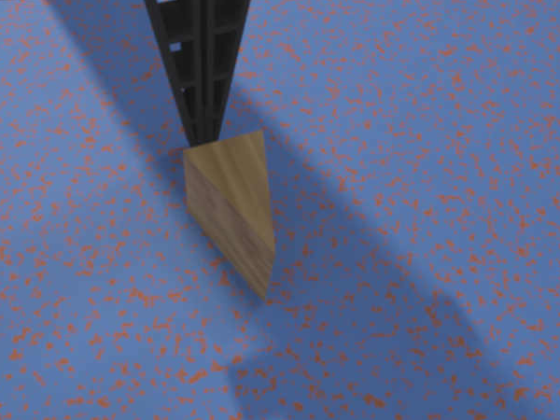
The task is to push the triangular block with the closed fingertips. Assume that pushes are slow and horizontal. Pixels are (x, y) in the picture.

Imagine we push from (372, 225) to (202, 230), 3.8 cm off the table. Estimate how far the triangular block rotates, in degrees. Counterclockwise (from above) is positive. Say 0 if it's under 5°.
-58

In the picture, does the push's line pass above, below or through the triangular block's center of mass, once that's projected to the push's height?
Below it

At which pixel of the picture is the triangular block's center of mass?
(236, 206)

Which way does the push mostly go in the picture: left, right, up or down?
left
